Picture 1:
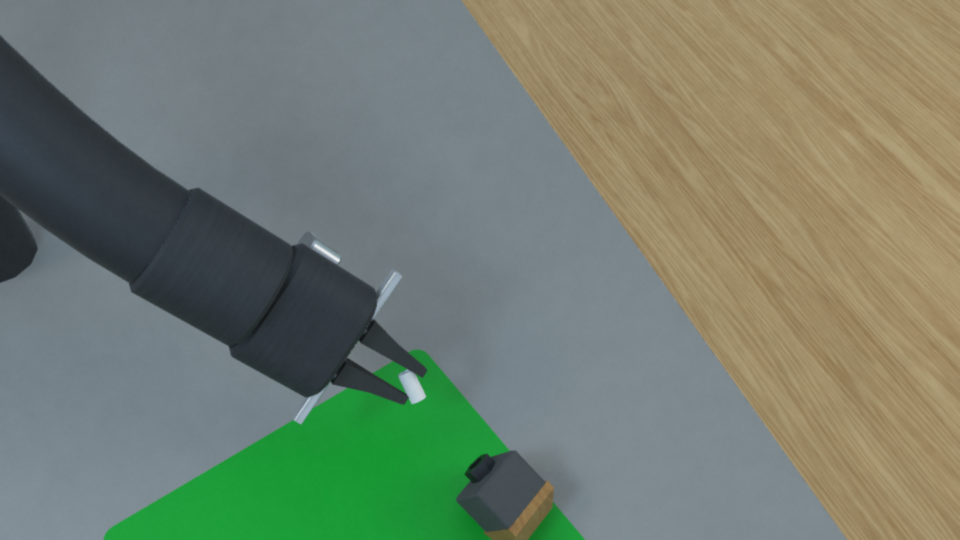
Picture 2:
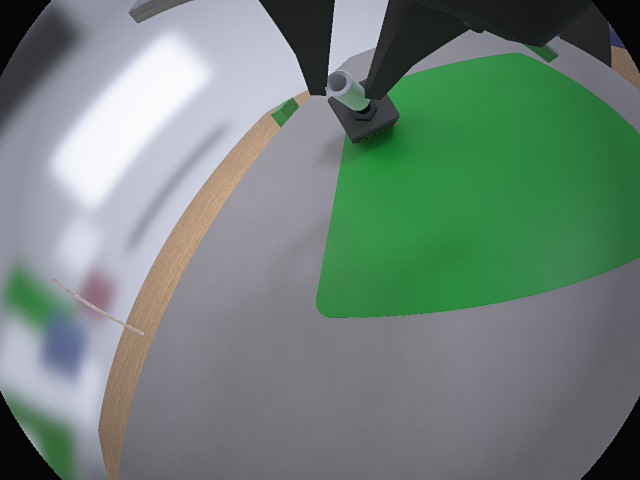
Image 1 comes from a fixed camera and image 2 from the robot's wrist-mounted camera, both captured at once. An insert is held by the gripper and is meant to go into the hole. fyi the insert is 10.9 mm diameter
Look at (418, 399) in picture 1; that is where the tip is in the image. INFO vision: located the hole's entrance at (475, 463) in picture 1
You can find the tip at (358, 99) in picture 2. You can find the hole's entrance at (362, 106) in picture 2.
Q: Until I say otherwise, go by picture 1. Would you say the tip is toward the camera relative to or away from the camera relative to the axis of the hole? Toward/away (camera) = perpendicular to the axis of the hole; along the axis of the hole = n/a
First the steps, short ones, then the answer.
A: Picture 1: tip at (418, 399), hole at (475, 463)
Picture 2: tip at (358, 99), hole at (362, 106)
Let g be the gap along the axis, d the offset away from picture 1's camera, and s the offset to the right in picture 1
s ≈ 1.7 mm
In picture 1 it looks 56.8 mm out along the axis: 0.98 g + 0.21 d = 56.8
In picture 2 it looks 3.5 mm out along the axis: 0.25 g - 0.97 d - 0.02 s = 3.5
Solving: g = 55.7 mm, d = 10.7 mm
So: Away

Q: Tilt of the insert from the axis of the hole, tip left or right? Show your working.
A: Tip at (418, 399)
20 mm back along its center line: (405, 373)
If it were straight, that would be at (398, 378)
The difference has a component of 8.9 px right
At about 1.5 px/mm, that's 8.9 / 1.5 = 5.9 mm
Its rear end leans asin(5.9 / 20) = 17° that way, so its tip points left
So: Left

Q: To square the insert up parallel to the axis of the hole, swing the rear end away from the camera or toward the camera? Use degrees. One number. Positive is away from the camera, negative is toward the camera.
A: 5
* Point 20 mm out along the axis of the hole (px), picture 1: (455, 442)
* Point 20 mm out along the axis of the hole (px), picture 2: (361, 98)
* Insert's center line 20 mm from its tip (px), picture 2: (338, 83)
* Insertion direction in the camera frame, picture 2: [0.21, -0.31, 0.93]
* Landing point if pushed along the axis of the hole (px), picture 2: (362, 121)
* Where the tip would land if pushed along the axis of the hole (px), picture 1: (475, 459)

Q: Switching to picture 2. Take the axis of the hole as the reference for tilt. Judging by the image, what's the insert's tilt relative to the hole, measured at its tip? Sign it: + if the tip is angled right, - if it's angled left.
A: 18°

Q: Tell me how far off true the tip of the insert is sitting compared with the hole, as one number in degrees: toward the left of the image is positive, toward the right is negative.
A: -18°

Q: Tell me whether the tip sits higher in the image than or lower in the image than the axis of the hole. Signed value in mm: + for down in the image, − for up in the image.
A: 10.8

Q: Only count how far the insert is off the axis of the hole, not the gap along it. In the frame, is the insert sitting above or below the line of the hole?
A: Below
